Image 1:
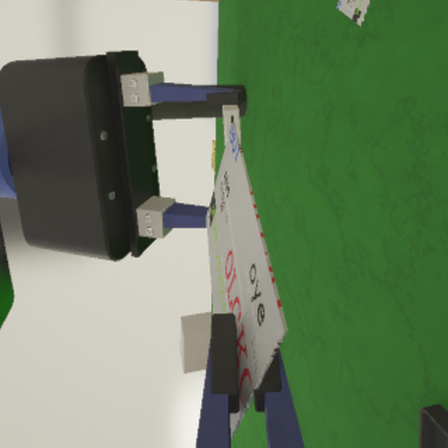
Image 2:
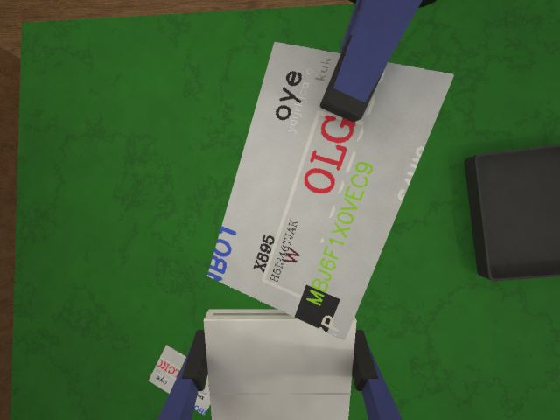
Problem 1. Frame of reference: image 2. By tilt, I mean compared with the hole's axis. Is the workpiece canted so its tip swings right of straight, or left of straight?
Left
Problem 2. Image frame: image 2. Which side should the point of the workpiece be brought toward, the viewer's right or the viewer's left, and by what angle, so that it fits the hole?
The viewer's right, 18°
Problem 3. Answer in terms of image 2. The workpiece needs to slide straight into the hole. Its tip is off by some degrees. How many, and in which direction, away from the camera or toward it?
3 degrees, toward the camera.
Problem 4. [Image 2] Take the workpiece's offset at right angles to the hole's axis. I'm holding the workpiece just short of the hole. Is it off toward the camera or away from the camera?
It's off toward the camera.
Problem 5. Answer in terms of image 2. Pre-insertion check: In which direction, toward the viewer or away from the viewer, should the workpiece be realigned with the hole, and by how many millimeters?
Away from the viewer, 8 mm
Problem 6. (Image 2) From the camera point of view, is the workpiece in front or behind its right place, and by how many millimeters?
In front, 8 mm
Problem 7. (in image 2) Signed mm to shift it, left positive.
-3 mm
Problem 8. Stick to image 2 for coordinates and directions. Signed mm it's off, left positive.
3 mm
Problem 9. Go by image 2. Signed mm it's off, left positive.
3 mm
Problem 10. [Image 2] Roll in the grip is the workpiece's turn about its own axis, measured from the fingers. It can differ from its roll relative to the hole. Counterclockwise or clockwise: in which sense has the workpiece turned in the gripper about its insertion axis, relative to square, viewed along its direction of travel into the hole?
Clockwise
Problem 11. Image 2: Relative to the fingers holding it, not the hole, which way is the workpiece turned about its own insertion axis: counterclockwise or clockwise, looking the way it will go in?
Clockwise
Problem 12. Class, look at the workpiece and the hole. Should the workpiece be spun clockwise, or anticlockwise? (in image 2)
anticlockwise
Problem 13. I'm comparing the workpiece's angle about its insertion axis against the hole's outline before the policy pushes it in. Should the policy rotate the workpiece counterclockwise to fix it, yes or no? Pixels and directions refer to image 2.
Yes.
